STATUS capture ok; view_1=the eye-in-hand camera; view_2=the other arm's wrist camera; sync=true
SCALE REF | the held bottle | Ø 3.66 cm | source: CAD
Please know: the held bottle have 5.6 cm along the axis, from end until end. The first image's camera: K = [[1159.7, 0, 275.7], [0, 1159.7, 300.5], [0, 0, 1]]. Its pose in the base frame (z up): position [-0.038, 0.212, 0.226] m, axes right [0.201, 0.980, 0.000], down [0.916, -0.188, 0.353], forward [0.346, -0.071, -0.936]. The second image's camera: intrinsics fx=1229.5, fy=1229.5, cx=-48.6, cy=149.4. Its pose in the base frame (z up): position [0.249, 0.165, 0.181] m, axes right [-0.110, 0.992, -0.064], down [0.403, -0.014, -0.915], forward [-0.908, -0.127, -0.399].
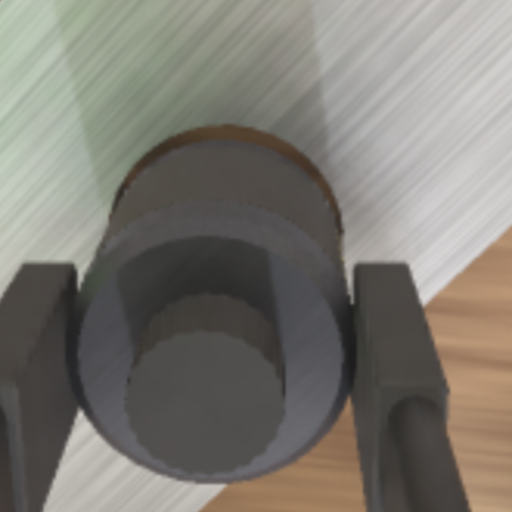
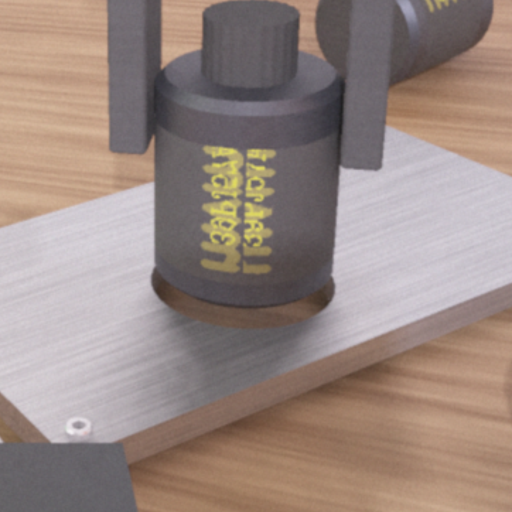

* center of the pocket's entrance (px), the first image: (225, 241)
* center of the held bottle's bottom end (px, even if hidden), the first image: (225, 250)
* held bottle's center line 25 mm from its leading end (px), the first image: (217, 306)
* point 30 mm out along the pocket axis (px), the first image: (216, 308)
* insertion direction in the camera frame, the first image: [0.00, -0.35, 0.94]
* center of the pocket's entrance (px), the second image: (241, 280)
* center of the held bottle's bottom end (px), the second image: (242, 268)
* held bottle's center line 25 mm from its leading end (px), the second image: (245, 160)
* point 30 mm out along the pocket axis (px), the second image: (246, 151)
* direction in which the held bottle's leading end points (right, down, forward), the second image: [0.06, 0.91, 0.40]
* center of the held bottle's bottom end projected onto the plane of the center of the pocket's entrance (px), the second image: (241, 281)
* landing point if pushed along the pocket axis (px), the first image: (225, 244)

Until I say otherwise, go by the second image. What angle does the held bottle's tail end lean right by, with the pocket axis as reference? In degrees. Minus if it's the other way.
0

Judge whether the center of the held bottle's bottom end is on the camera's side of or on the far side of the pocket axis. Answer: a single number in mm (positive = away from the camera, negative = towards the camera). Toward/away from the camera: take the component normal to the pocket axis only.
-0.5
